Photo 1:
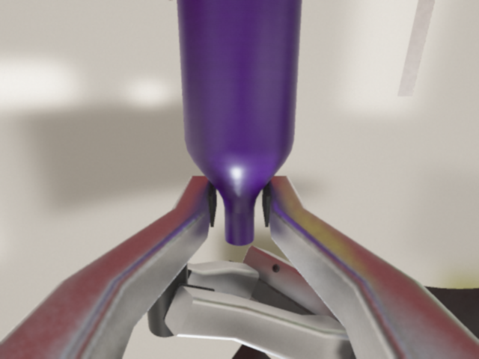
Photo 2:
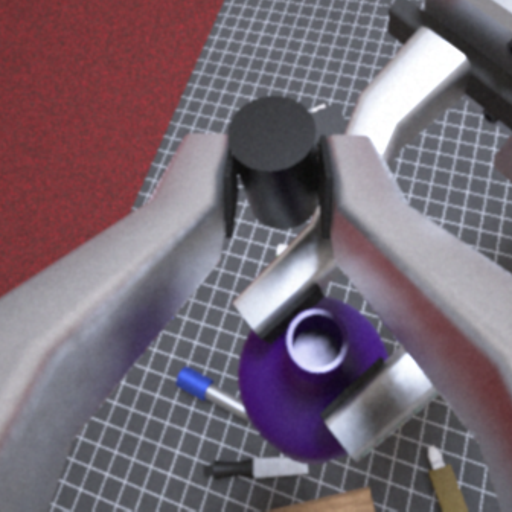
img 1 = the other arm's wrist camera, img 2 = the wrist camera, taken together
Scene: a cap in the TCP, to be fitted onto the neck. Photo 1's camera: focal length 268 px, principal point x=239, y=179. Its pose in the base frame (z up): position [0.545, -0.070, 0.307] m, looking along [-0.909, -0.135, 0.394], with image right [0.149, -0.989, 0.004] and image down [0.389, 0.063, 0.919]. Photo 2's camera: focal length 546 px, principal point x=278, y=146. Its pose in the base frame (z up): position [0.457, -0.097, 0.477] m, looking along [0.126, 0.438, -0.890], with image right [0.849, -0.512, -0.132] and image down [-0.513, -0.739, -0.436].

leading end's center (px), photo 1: x=165, y=263
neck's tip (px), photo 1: x=239, y=238
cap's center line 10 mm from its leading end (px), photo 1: x=166, y=286
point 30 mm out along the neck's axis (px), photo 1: x=239, y=301
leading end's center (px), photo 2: x=284, y=196
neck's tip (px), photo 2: x=317, y=339
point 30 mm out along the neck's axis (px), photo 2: x=321, y=295
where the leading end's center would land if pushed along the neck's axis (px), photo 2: x=284, y=200
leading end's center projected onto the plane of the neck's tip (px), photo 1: x=164, y=257
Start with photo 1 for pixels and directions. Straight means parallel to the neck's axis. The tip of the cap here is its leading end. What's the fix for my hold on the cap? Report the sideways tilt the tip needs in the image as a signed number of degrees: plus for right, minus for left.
-1.5°
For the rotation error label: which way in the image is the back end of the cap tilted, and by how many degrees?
Left, 1.5°
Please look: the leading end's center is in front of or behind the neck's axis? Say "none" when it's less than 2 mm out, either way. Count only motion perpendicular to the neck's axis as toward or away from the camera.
in front
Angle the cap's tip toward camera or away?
away
